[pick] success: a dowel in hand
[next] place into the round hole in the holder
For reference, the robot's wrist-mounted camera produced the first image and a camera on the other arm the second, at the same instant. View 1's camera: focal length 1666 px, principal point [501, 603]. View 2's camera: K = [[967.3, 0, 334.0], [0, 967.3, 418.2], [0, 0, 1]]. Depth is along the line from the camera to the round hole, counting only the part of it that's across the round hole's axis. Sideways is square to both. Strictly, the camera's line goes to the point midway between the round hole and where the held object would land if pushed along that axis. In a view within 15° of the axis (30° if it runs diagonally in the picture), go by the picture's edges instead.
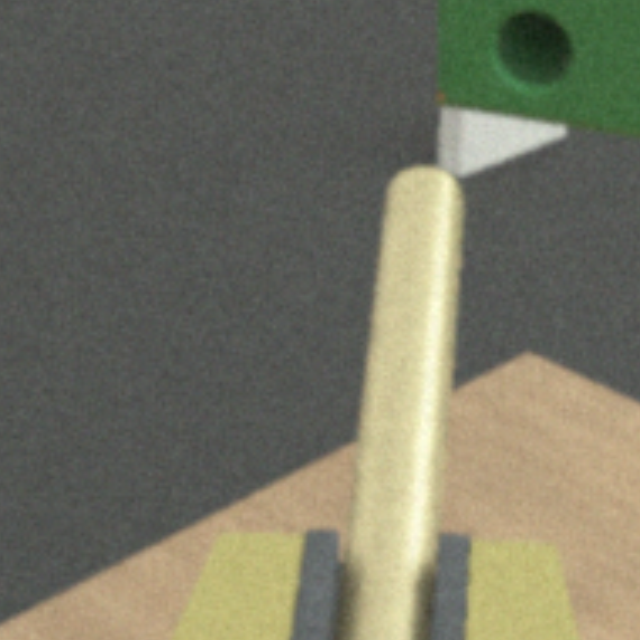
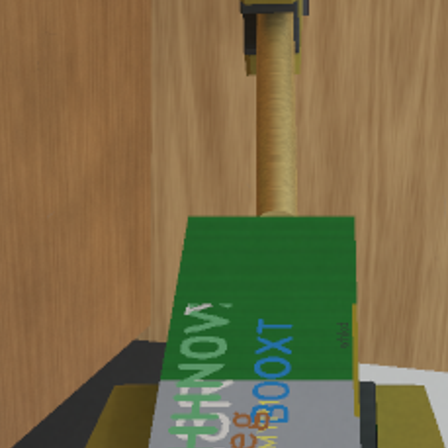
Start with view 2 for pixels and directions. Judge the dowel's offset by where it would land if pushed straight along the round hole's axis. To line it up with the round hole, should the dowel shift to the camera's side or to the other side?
the camera's side
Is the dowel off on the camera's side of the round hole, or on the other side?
the other side
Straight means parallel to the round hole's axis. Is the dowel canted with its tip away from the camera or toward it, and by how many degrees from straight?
Tip away from the camera, 14°
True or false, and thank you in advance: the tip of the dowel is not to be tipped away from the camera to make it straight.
True
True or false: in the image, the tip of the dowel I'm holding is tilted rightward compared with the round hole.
True
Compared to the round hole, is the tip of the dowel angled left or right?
Right.
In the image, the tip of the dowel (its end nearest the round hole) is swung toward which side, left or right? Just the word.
right
